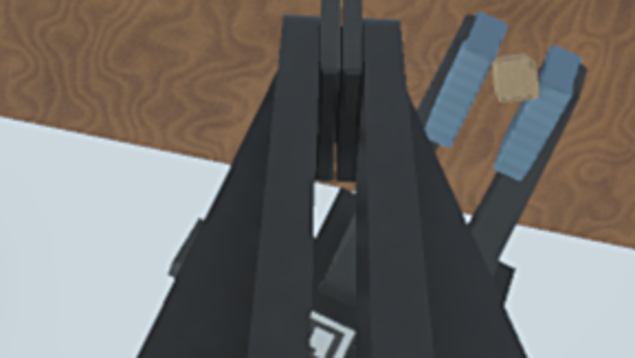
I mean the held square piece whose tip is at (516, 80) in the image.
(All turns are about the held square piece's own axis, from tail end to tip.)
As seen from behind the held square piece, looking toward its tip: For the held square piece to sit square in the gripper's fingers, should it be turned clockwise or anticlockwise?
Anticlockwise
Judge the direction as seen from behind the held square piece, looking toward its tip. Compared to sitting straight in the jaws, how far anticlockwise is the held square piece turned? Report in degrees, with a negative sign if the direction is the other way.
-31
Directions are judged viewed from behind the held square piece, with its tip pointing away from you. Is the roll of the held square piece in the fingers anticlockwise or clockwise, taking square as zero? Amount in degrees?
Clockwise, 31°
